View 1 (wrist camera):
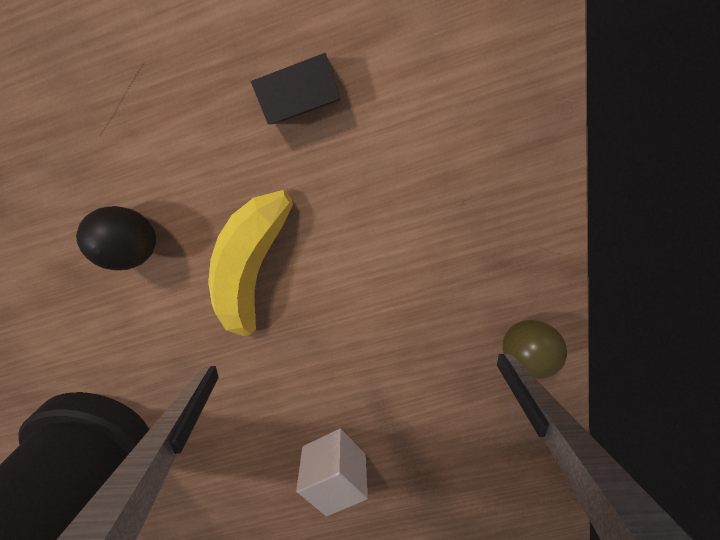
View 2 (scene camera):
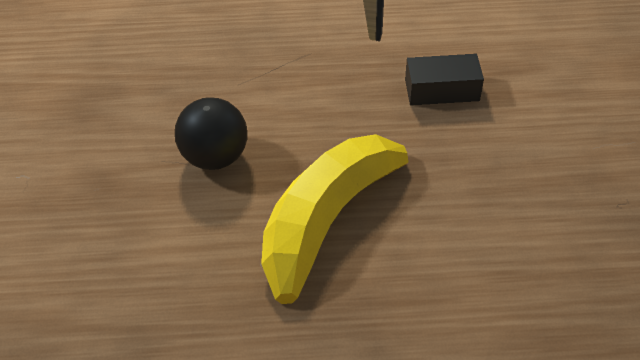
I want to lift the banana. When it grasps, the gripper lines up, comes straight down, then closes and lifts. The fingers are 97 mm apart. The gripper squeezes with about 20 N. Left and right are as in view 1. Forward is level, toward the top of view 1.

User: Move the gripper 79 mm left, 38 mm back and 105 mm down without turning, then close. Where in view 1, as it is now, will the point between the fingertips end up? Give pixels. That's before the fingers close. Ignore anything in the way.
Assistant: [239, 304]

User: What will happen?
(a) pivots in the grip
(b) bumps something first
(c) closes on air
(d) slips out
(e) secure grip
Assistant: e

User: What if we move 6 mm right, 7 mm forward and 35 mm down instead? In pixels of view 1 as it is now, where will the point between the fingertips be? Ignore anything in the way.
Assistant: [370, 297]
